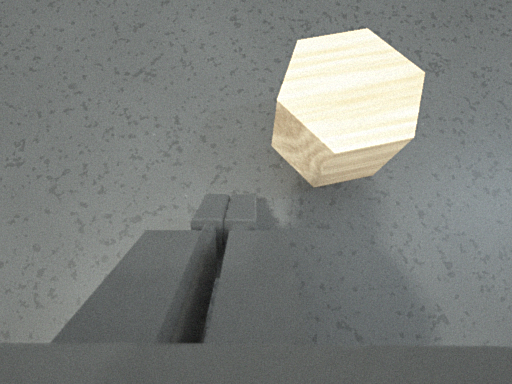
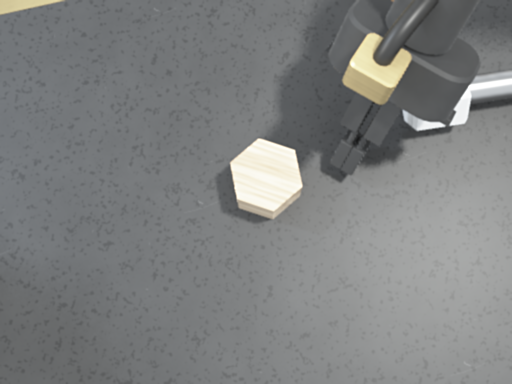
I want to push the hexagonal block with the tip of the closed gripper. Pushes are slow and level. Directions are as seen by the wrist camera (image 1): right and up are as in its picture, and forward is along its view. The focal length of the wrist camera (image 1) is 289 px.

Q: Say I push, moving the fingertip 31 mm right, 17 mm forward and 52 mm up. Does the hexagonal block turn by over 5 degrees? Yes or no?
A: Yes
